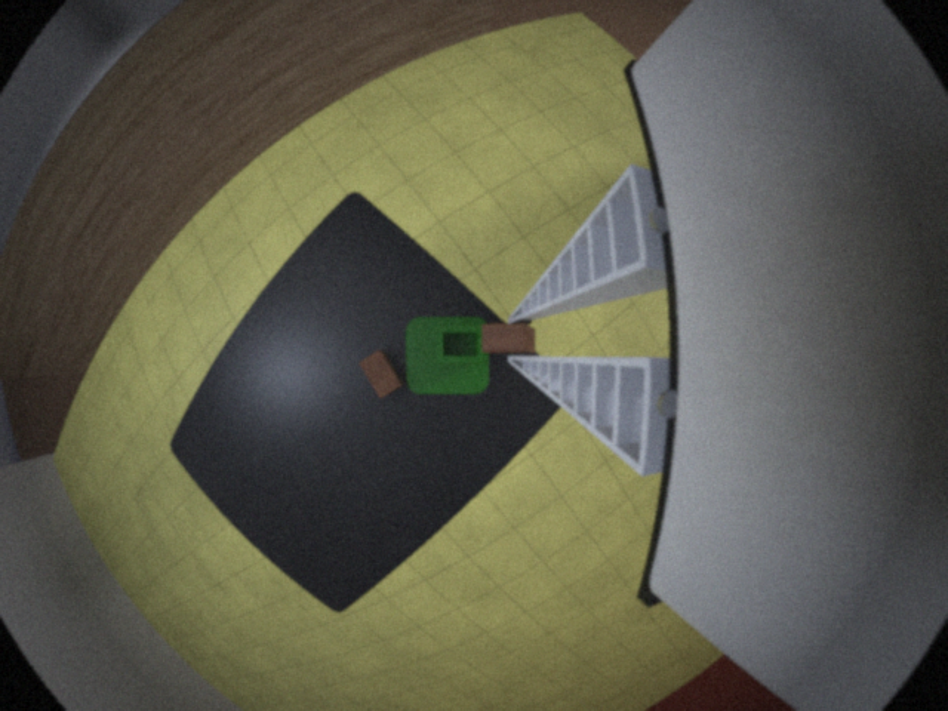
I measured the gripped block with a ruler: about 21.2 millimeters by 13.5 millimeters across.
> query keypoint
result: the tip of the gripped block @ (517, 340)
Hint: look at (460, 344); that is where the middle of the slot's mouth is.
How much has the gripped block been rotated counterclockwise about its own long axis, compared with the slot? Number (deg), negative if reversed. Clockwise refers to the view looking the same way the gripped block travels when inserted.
0.0
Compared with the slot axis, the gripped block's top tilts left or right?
left
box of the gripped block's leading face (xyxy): [500, 330, 534, 351]
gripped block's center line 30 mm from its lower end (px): (505, 338)
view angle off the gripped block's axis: 11.4°
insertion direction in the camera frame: [-0.05, -0.02, 1.00]
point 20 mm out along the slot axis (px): (460, 343)
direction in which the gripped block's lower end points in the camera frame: [0.32, 0.00, 0.95]
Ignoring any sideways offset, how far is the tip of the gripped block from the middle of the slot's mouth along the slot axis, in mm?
Can't tell exactly when looking along the axis: probably 27 to 52 mm. A side view would settle it.
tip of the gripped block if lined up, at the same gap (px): (461, 342)
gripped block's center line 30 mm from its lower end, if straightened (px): (528, 339)
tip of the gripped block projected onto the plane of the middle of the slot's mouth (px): (504, 342)
